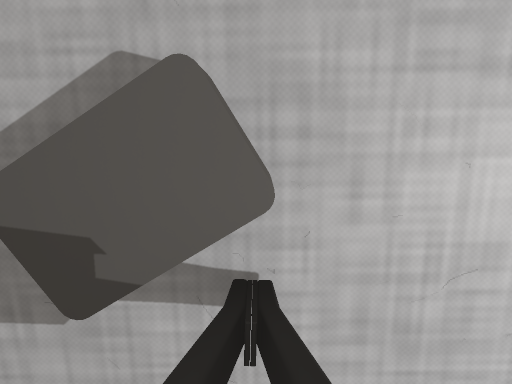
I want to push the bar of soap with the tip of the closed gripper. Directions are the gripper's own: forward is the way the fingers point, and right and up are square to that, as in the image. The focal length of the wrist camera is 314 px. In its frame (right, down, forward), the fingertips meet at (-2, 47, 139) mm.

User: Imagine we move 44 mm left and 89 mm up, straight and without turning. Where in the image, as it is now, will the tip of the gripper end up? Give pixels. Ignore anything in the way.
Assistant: (143, 83)

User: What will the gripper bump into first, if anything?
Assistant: The bar of soap

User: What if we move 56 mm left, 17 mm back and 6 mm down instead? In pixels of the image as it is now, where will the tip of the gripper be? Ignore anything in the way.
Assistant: (108, 329)

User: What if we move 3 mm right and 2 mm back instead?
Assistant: (259, 300)
